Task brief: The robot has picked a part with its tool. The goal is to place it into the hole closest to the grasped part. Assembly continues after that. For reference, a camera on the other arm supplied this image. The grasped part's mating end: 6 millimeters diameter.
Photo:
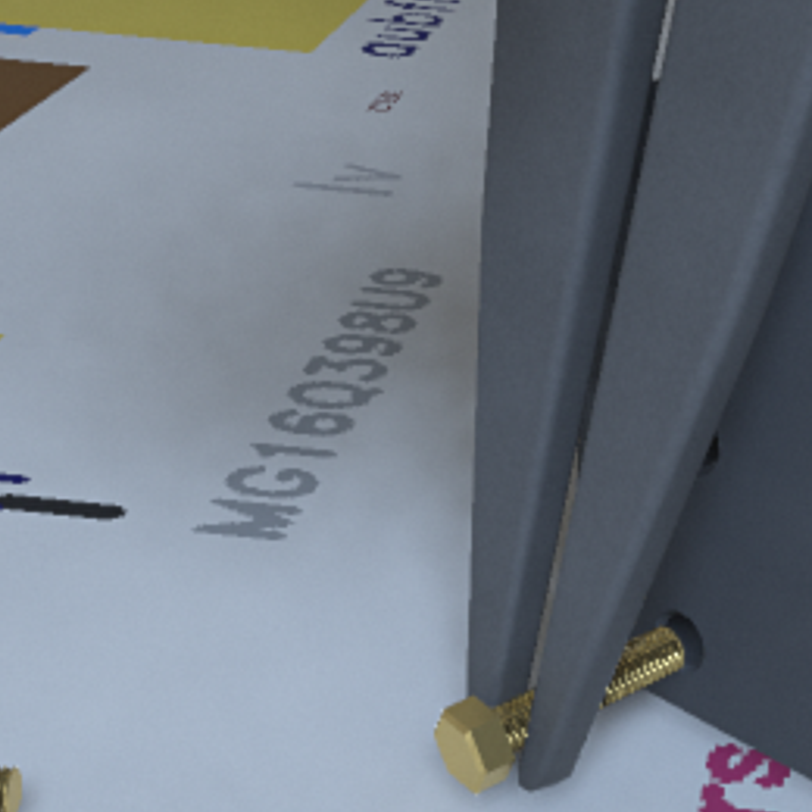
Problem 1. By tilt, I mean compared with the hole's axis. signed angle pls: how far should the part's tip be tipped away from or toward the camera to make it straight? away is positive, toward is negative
+11.0°
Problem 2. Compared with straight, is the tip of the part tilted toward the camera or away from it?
The tip is tilted 11.0° toward the camera.
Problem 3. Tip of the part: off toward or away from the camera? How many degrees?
Toward, 11.0°
